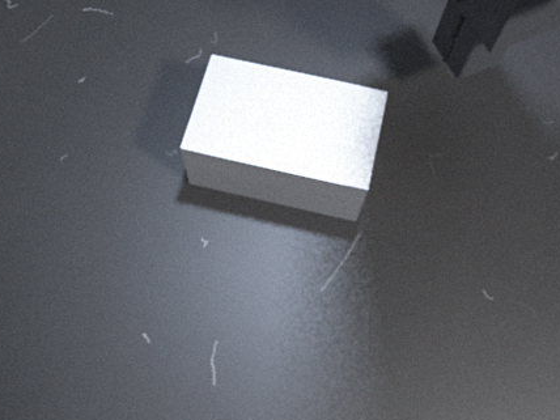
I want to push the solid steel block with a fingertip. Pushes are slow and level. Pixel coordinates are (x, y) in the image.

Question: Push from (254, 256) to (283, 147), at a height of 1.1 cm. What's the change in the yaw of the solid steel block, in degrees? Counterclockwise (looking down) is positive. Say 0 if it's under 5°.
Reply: 0
